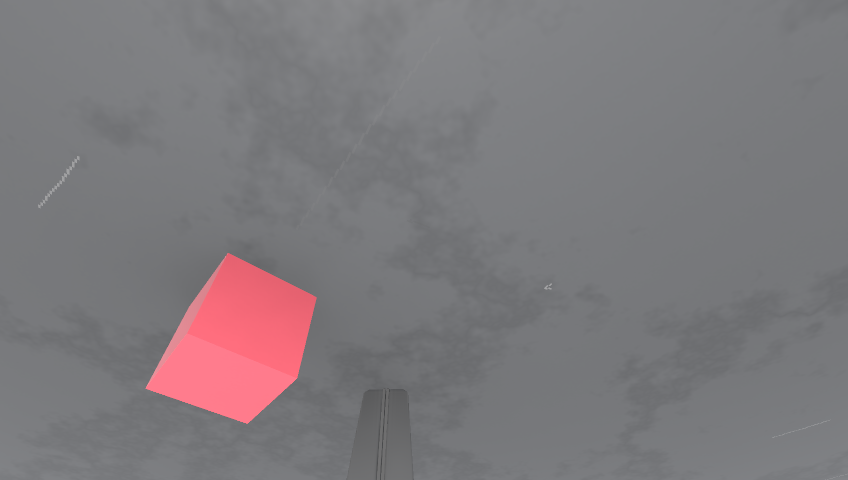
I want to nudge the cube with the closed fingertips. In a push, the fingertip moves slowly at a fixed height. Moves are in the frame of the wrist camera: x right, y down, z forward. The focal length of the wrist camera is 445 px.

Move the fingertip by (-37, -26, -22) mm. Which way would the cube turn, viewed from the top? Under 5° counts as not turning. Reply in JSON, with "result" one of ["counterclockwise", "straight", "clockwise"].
{"result": "clockwise"}
